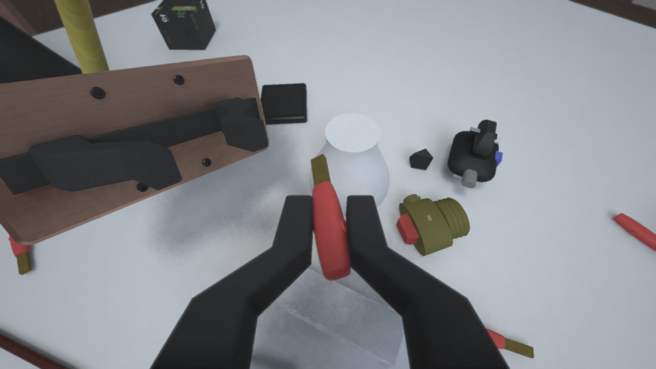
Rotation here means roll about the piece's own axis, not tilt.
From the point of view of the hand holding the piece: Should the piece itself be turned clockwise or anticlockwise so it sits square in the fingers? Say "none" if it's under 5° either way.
Clockwise

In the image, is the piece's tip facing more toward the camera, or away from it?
Away
